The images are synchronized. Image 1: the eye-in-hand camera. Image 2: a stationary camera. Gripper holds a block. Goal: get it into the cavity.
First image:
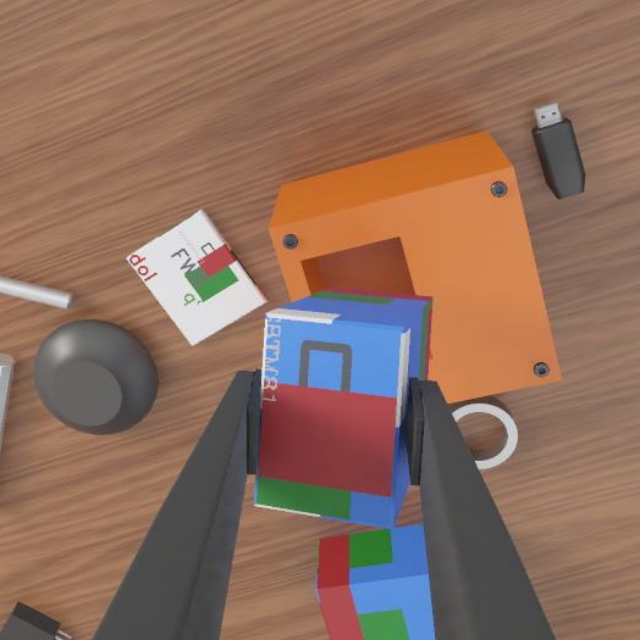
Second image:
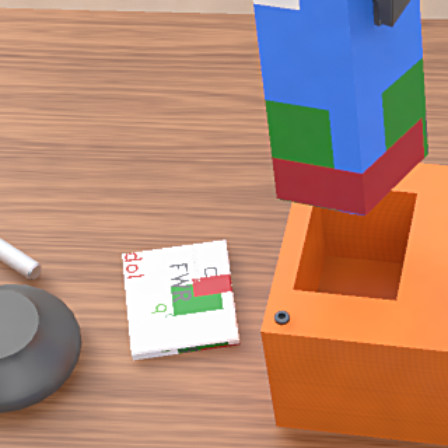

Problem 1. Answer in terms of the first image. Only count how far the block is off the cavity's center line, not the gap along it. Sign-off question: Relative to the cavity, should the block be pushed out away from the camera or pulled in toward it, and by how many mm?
In toward the camera, 2.1 mm

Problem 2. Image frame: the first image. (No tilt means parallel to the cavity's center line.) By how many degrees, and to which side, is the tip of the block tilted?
9° to the right

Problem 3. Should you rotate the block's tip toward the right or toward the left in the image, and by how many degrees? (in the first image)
Toward the left, 9°

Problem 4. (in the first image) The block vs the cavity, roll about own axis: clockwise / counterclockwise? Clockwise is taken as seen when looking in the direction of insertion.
Clockwise

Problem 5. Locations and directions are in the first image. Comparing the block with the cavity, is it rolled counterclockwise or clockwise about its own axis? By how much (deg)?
Clockwise, 17°

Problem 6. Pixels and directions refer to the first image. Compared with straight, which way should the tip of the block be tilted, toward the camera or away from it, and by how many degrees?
Toward the camera, 19°

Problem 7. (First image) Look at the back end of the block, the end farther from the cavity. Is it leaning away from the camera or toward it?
Toward it
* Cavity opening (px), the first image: (367, 310)
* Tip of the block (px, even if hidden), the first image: (376, 362)
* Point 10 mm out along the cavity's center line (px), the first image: (368, 324)
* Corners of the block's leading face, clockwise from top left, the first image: (333, 290), (430, 298), (421, 438), (324, 425)
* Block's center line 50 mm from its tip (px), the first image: (343, 400)
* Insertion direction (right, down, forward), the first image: [0.11, -0.30, 0.95]
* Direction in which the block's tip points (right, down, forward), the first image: [0.28, 0.02, 0.96]
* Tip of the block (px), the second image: (354, 178)
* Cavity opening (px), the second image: (356, 240)
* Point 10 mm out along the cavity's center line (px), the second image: (354, 218)
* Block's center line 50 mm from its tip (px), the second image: (339, 12)
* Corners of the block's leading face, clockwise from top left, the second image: (280, 200), (344, 143), (425, 157), (364, 216)
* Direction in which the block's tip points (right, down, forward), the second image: [0.06, 0.79, 0.61]
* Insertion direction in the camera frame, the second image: [0.02, 0.52, 0.85]
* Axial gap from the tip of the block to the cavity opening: 30.8 mm
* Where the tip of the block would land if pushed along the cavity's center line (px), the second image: (359, 247)
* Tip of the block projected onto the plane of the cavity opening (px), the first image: (373, 316)
